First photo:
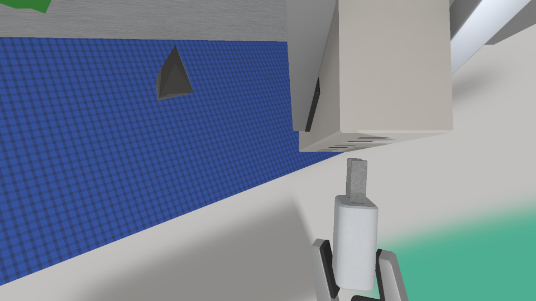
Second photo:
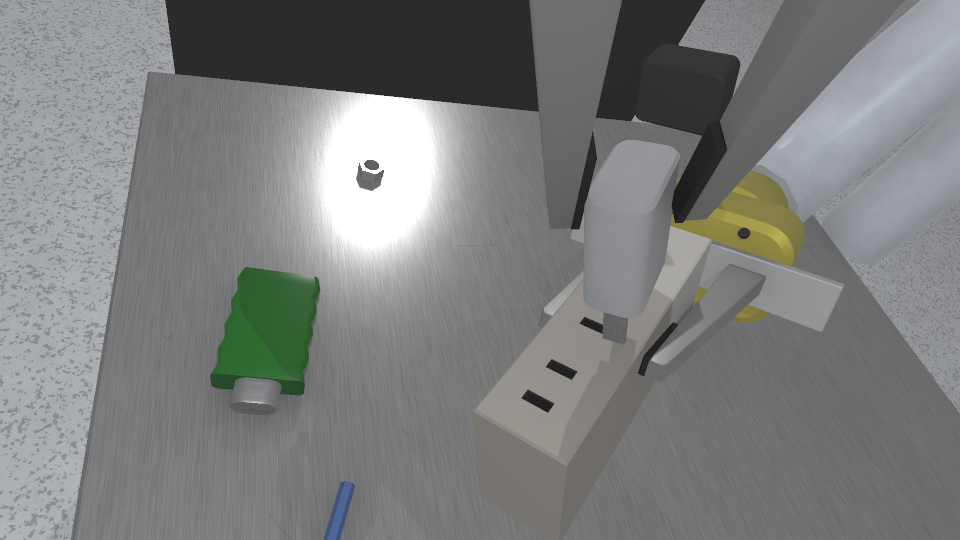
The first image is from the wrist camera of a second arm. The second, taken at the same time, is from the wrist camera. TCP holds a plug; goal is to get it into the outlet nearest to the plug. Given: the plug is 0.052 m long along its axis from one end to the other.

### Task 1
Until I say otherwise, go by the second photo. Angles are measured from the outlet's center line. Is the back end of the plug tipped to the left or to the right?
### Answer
left

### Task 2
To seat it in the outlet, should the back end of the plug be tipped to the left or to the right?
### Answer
right

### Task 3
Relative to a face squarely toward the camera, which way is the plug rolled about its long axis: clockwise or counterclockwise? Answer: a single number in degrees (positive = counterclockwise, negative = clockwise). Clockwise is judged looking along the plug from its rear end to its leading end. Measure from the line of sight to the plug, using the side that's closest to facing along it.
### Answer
-15

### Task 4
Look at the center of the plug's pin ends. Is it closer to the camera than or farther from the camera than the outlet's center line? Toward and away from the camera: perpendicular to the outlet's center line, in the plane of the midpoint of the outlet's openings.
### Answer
Closer

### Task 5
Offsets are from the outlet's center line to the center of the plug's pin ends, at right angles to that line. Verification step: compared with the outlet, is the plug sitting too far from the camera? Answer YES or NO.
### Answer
NO

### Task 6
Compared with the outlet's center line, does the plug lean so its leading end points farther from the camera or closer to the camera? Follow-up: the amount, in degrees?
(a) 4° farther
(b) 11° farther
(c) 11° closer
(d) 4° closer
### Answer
a

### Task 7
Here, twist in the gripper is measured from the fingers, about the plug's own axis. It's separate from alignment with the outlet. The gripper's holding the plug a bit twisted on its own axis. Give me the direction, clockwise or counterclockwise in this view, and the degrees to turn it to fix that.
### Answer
Counterclockwise, 30°

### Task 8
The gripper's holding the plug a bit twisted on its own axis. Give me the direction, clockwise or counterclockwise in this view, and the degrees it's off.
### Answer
Clockwise, 30°

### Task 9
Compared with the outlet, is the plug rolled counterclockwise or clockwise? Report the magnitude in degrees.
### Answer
Counterclockwise, 7°
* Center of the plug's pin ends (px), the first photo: (356, 159)
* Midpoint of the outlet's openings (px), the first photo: (341, 146)
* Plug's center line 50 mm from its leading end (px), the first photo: (351, 272)
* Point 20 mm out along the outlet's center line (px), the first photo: (342, 194)
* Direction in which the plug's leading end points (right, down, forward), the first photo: [0.04, -1.00, -0.03]
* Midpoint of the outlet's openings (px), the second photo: (603, 312)
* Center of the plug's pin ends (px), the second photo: (621, 324)
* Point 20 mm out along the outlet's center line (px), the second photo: (610, 262)
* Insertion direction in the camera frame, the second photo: [0.04, 0.75, 0.66]
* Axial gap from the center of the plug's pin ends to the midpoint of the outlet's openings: 5.1 mm
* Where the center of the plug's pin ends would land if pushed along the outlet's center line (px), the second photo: (619, 336)
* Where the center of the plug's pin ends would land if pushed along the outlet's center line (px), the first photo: (356, 147)
